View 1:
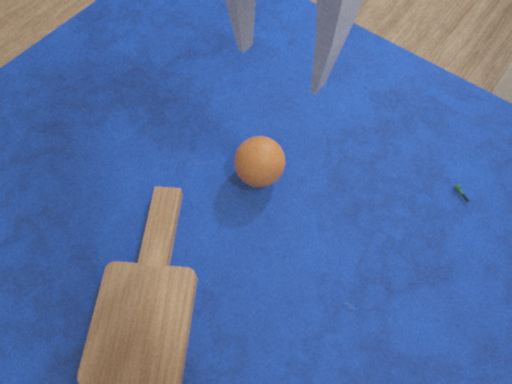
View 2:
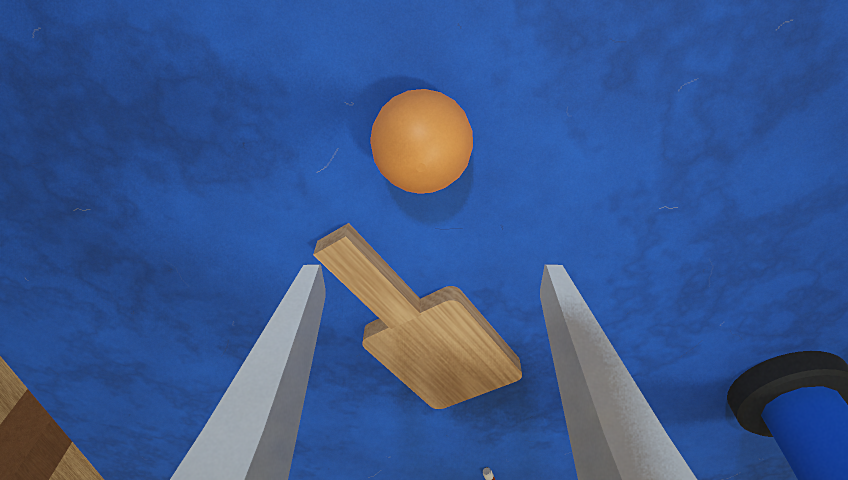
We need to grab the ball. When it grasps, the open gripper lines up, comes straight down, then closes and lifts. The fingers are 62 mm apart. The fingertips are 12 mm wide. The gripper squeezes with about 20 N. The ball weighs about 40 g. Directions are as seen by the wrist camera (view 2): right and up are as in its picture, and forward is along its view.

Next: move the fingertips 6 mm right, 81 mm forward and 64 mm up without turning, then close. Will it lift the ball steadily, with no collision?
No.

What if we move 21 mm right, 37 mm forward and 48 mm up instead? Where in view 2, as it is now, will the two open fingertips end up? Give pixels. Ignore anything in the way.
[404, 135] and [577, 135]

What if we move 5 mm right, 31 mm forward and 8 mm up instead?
[355, 248] and [534, 248]

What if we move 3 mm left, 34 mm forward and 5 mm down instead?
[334, 283] and [510, 283]

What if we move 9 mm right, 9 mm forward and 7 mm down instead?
[359, 297] and [565, 298]

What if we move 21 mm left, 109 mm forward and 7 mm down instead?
[325, 275] and [447, 275]

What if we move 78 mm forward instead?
[359, 264] and [499, 264]
